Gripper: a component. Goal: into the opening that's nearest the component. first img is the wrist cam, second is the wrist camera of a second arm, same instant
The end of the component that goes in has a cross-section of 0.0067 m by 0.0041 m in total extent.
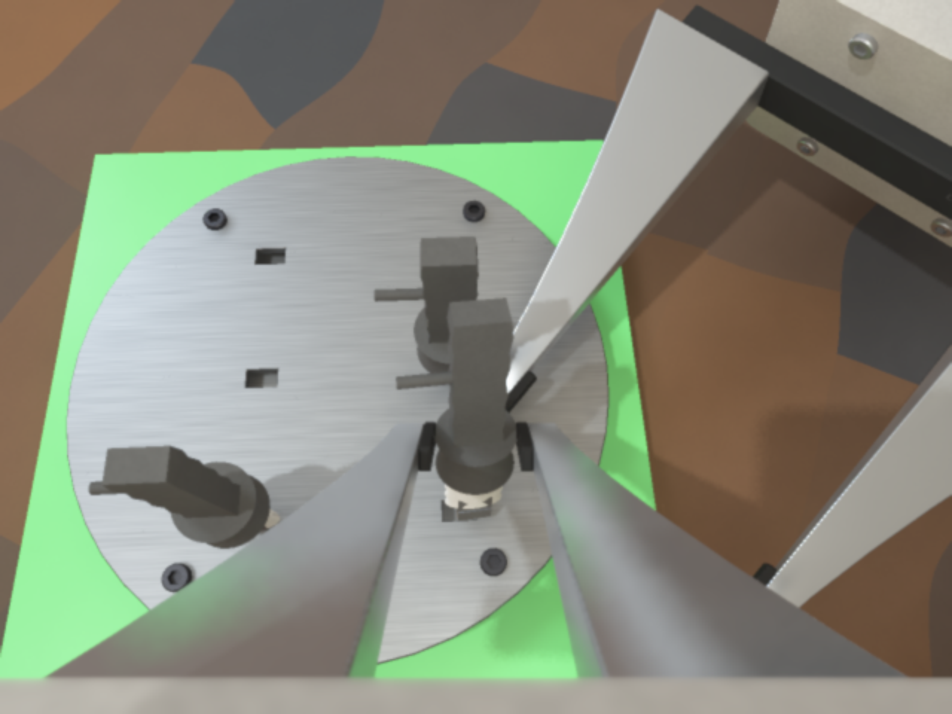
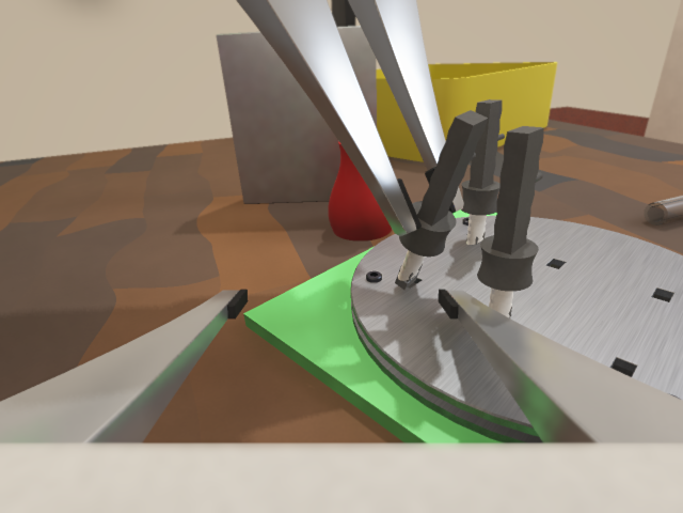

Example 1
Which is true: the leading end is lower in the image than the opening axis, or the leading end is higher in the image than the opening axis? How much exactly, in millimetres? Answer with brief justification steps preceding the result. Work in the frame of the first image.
Leading end at (473, 510), opening at (458, 510)
Gap along the axis ≈ 1.0 mm
Pushed straight in, it lands at (473, 510)
Its miss has a component of 0.8 px toward the bottom of the picture
Scale that way ≈ 4.93 px/mm
Offset = 0.8 / 4.93 = 0.2 mm
Answer: lower, 0.2 mm
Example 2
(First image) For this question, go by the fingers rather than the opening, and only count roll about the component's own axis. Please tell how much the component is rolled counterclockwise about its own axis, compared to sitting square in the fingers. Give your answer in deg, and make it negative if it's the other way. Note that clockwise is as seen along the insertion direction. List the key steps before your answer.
Across its leading end, its midline runs from (456, 512) to (489, 508)
Square in the fingers, that would run from (456, 510) to (489, 510)
So it's rolled about 9° counterclockwise
Answer: 9
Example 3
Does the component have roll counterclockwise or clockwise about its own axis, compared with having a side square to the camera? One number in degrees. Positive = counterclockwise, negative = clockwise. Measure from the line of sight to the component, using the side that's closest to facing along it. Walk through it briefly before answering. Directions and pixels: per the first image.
Across its leading end, its midline runs from (456, 512) to (489, 508)
Square to the camera, that would run from (456, 509) to (489, 510)
So it's rolled about 10° counterclockwise
Answer: 10
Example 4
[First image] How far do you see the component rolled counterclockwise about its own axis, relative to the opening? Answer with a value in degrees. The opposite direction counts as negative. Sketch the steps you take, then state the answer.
Across its leading end, its midline runs from (456, 512) to (489, 508)
Matched to the opening, that would run from (456, 510) to (489, 509)
So it's rolled about 5° counterclockwise
Answer: 5
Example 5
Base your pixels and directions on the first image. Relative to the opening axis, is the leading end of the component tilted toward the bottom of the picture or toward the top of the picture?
down
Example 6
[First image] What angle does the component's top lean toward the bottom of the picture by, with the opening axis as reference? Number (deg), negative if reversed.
-20
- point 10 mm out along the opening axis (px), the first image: (458, 502)
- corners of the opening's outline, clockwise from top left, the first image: (441, 500), (475, 498), (476, 519), (442, 521)
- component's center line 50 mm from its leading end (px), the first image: (479, 345)
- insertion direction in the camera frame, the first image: [-0.02, 0.36, 0.93]
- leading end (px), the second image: (405, 282)
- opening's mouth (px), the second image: (411, 281)
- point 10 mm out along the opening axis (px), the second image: (411, 255)
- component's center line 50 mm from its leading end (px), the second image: (461, 144)
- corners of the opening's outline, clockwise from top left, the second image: (399, 283), (412, 275), (422, 279), (409, 288)
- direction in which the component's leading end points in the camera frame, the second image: [-0.18, 0.74, 0.65]
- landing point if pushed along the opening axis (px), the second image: (405, 284)
